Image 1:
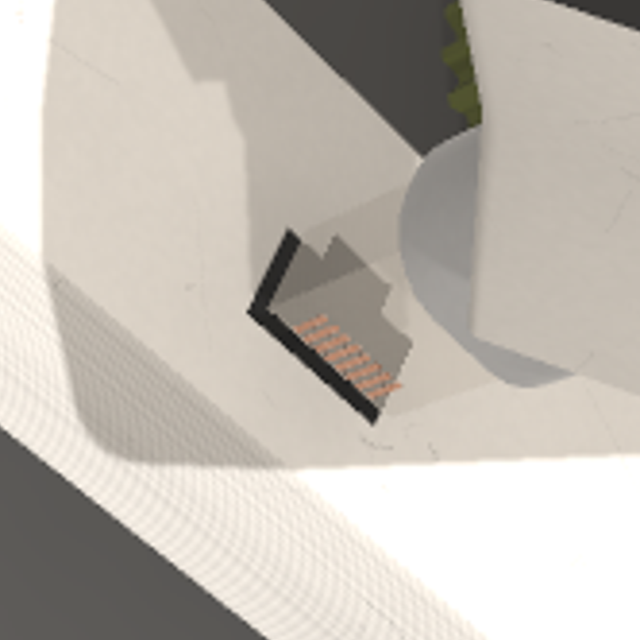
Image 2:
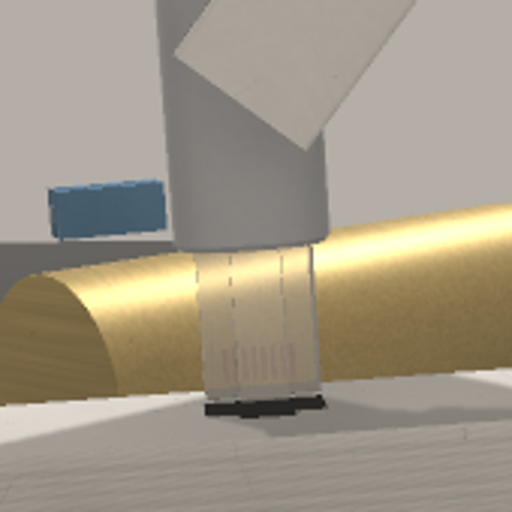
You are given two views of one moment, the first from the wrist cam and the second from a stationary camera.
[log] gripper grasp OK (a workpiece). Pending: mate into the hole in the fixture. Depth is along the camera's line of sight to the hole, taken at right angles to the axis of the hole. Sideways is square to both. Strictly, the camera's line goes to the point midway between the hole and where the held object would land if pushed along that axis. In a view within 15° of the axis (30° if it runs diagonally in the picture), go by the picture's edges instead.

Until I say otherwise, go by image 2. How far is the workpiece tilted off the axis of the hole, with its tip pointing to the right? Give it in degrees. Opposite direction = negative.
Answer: 0
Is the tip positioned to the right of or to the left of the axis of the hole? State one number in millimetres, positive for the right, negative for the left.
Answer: -0.2
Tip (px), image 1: (345,326)
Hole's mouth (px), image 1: (331,328)
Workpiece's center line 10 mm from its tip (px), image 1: (440,288)
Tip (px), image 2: (262,390)
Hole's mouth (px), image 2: (264,405)
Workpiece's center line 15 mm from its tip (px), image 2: (252,244)
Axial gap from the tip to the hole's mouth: 1.6 mm
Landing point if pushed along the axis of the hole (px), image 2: (263,405)
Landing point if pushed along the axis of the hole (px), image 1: (332,332)
